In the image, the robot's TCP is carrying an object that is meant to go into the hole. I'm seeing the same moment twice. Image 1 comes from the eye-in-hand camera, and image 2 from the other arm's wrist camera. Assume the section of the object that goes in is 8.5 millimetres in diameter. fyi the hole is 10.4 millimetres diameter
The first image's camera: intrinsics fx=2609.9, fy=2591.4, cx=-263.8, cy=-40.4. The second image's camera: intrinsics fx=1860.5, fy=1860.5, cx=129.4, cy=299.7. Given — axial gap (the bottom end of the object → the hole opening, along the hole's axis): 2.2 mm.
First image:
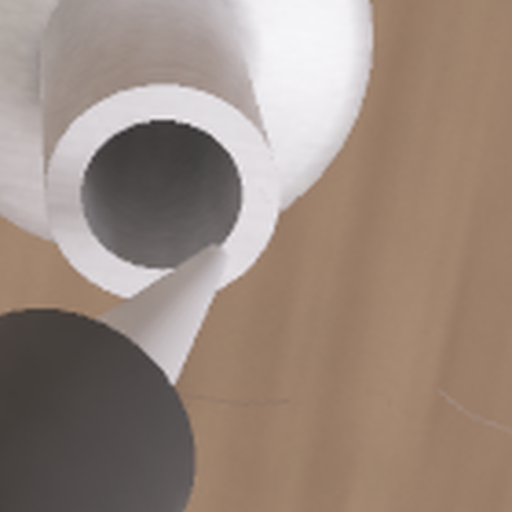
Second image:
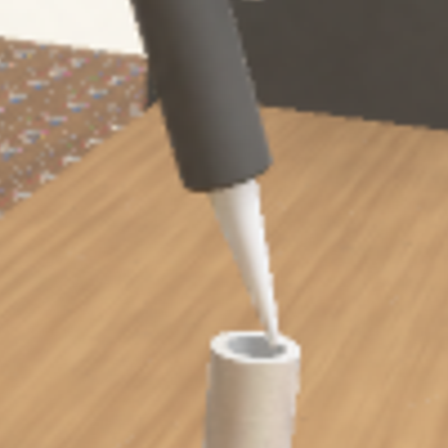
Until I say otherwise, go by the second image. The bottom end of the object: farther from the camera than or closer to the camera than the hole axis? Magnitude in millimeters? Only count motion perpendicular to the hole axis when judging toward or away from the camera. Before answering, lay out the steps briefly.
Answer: The second image: tip at (275, 344), hole at (255, 347)
The first image: tip at (215, 258), hole at (161, 195)
Let g be the gap along the axis, d the offset away from the second image's camera, and s the offset to the right in the second image
s ≈ 3.2 mm
In the second image it looks 0.8 mm out along the axis: 0.93 g + 0.35 d = 0.8
In the first image it looks 4.5 mm out along the axis: 0.35 g - 0.93 d + 0.1 s = 4.5
Solving: g = 2.2 mm, d = -3.7 mm
So: Closer, 3.7 mm
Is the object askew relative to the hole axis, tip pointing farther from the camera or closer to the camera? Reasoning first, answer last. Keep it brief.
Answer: If it were straight, the object would be seen about 69° from end-on
It's seen about 72° from end-on
Its back end leans 72 - 69 = 3° farther from the camera, so its tip points closer to the camera
So: Closer
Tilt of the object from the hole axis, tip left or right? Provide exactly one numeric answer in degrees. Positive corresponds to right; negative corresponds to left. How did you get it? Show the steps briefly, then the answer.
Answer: Tip at (275, 344)
50 mm back along its center line: (194, 53)
If it were straight, that would be at (304, 45)
The difference has a component of 109.7 px left
At about 6.37 px/mm, that's 109.7 / 6.37 = 17.2 mm
Its back end leans asin(17.2 / 50) = 20° that way, so its tip points right
So: 20
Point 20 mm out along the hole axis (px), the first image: (180, 315)
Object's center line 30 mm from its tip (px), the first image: (59, 439)
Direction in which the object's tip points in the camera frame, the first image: [0.44, -0.23, 0.87]
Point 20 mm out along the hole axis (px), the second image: (266, 233)
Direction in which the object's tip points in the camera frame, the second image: [0.28, 0.93, 0.26]
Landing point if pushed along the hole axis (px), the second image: (274, 356)
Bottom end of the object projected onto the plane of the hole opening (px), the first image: (213, 245)
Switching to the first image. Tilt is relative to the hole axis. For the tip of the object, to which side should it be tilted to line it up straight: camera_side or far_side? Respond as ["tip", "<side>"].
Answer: ["tip", "camera_side"]
